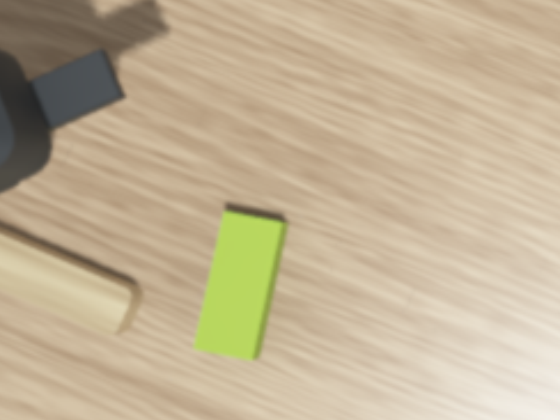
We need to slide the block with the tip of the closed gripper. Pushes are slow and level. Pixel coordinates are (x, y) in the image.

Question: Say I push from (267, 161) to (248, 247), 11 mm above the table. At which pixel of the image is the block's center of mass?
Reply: (242, 284)

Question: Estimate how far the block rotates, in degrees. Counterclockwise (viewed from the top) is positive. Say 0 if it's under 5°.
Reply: 0
